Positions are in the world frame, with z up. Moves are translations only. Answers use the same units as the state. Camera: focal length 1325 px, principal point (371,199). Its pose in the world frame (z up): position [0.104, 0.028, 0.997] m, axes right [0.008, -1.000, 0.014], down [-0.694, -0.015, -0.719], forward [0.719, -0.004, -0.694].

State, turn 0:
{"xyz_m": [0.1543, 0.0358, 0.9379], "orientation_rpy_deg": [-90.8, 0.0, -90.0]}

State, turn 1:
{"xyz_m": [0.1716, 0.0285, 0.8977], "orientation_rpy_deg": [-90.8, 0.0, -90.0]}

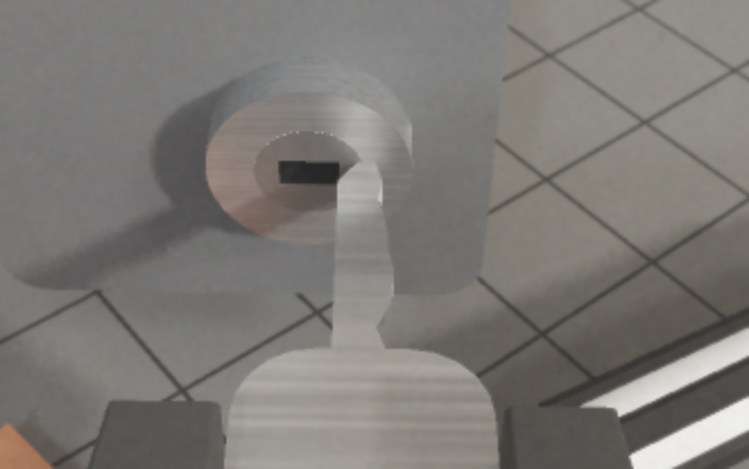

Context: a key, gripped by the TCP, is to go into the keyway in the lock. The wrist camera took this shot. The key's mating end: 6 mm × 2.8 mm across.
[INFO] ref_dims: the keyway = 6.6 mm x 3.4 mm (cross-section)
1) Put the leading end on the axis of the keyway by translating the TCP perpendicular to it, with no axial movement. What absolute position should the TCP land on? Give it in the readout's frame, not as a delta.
[0.1716, 0.0347, 0.8973]

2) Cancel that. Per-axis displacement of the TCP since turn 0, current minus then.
[0.0173, -0.0073, -0.0402]
